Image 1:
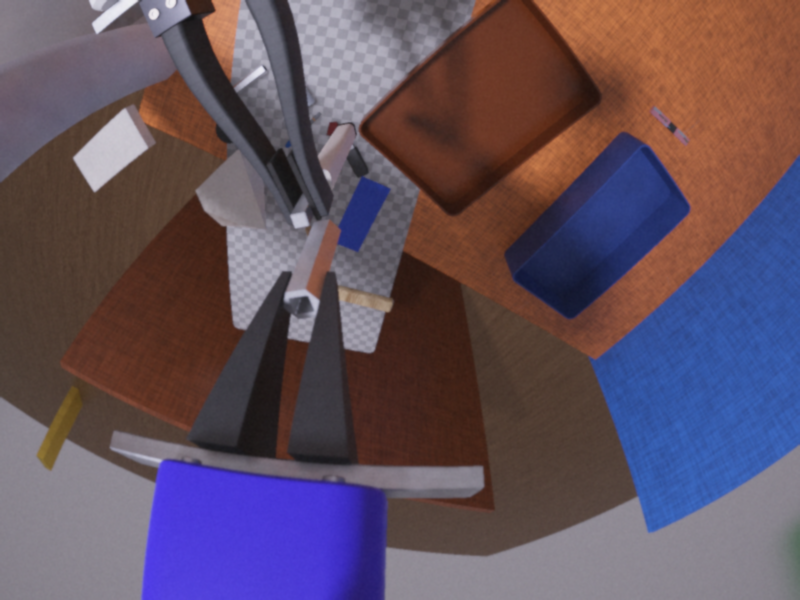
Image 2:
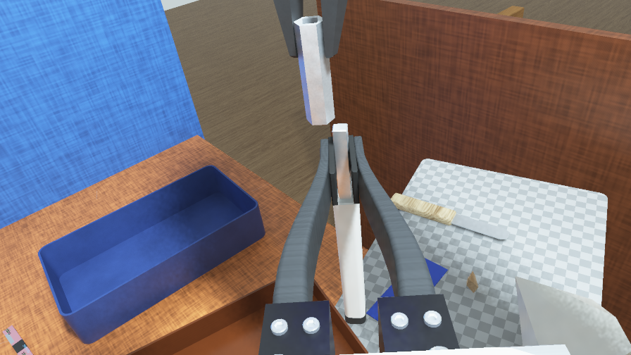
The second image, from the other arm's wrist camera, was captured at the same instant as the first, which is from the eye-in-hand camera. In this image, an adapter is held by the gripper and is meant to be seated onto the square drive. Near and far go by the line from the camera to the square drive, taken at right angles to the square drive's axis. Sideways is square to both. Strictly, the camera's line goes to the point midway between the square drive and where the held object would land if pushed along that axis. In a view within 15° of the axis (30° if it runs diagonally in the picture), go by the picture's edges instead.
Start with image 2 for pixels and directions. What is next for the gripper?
Move the adapter 0.0080 m to the right and 0.0082 m toward the viewer. Then push it straight on.
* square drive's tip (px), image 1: [299, 220]
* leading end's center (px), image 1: [325, 232]
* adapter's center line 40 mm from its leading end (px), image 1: [304, 297]
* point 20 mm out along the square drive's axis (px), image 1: [286, 248]
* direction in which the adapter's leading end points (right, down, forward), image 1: [0.02, -0.65, 0.76]
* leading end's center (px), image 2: [320, 119]
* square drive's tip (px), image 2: [339, 126]
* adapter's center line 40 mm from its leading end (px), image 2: [310, 30]
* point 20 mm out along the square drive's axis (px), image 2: [336, 84]
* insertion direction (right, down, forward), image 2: [0.11, 0.79, 0.60]
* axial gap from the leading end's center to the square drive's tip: 0.0002 m
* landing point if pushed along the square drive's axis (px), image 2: [320, 119]
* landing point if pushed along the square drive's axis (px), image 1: [325, 232]
